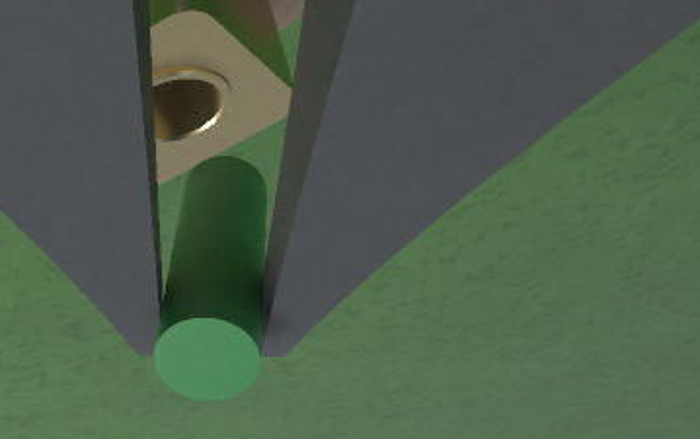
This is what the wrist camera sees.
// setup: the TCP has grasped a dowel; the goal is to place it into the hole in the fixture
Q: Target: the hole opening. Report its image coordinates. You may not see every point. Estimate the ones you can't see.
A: (174, 112)

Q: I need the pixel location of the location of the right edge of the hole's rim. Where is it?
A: (221, 99)

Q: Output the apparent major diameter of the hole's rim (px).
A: 97

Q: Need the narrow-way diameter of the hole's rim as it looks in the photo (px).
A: 56

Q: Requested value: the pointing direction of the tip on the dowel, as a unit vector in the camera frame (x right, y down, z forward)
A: [0.11, -0.63, 0.77]

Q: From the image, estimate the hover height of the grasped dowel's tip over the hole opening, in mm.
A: 17

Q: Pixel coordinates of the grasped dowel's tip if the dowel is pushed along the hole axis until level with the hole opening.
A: (199, 90)

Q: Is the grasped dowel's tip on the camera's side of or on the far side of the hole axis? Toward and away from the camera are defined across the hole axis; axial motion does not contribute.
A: Camera's side

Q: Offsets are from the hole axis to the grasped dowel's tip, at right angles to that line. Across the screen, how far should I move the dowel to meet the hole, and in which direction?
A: 4 mm to the left

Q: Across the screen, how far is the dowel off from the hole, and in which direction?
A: 4 mm to the right

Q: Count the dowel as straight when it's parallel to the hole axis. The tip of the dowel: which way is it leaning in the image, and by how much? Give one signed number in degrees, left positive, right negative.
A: -11°

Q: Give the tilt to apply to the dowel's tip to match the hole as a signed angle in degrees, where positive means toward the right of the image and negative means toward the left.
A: -11°

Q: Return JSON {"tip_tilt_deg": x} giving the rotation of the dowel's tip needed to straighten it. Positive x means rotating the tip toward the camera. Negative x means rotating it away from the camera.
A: {"tip_tilt_deg": 33}

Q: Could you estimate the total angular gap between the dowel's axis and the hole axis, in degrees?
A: 34
